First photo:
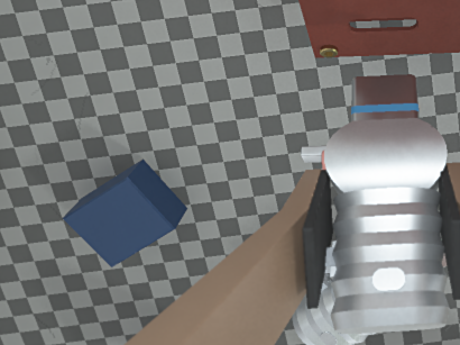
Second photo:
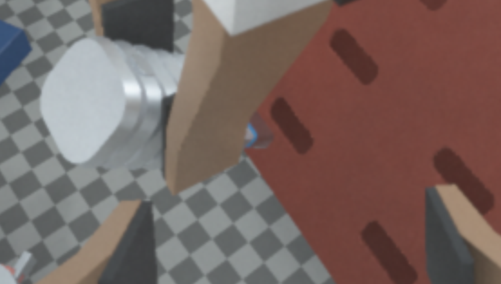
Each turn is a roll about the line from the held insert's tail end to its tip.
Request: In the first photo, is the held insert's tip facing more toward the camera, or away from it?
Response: Away

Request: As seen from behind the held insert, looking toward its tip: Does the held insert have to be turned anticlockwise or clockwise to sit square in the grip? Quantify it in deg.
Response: 0.0 deg

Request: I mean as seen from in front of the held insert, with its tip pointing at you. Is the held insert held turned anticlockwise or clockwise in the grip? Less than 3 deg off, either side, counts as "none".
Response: none
